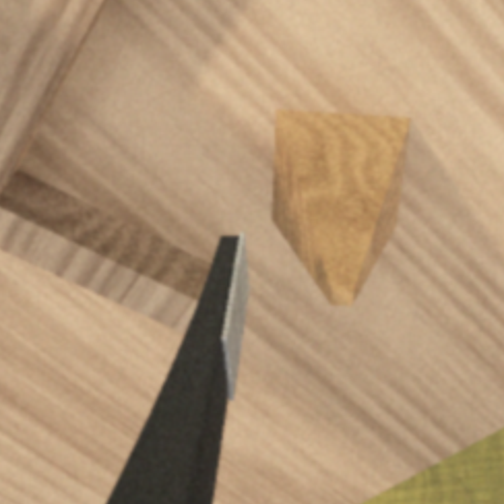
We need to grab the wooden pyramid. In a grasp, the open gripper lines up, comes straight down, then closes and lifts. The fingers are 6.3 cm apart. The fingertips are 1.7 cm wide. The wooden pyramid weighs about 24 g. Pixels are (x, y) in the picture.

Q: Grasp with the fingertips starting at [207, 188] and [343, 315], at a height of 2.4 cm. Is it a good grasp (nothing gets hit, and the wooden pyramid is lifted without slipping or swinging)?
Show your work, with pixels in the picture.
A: Way in: clear.
The fingers overlap it by 0.9 cm from their tips.
They meet a corner or a slope.
That's too steep for friction to hold.
Answer: No.
